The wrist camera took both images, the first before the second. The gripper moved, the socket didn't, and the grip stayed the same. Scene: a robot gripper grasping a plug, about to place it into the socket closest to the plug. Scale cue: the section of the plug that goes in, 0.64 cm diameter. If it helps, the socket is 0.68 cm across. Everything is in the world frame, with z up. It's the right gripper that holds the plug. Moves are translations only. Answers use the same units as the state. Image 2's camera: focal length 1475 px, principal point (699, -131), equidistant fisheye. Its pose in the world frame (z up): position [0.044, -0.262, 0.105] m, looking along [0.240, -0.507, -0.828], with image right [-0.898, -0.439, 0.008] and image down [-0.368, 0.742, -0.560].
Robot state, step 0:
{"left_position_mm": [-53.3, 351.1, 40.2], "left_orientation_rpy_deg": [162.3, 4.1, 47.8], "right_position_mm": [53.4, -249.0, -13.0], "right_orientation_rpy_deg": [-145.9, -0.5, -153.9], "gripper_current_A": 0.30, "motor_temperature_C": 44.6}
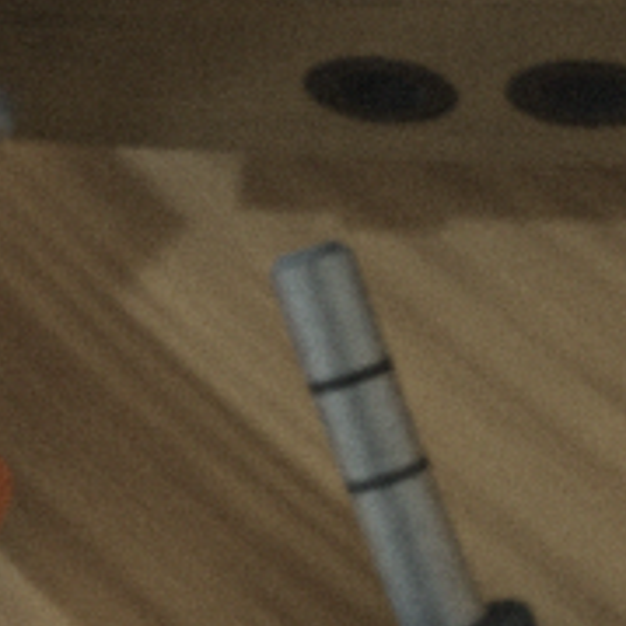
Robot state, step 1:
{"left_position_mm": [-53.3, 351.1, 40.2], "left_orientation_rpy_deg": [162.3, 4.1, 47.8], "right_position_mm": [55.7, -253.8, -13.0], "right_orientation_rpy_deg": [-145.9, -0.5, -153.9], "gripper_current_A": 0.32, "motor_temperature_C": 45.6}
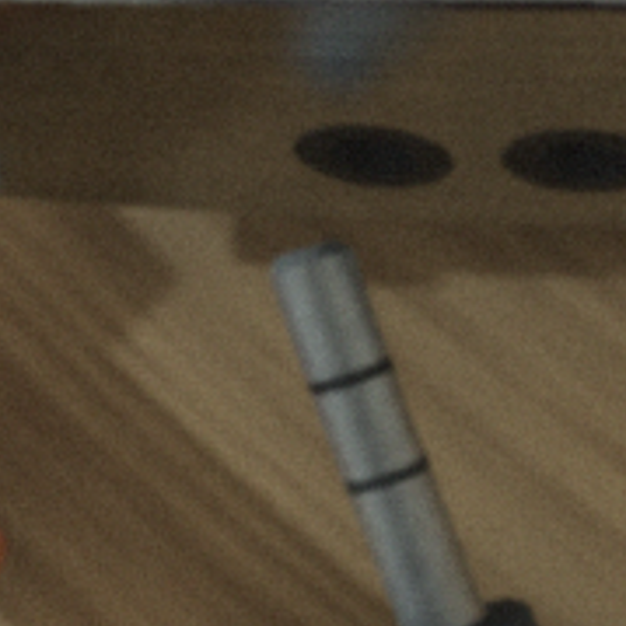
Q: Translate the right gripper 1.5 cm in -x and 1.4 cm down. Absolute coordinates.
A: [40.7, -253.8, -27.0]

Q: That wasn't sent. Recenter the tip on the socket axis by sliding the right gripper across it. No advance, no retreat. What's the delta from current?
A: [-3.8, -1.9, 0.0]

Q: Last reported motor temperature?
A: 45.6 C
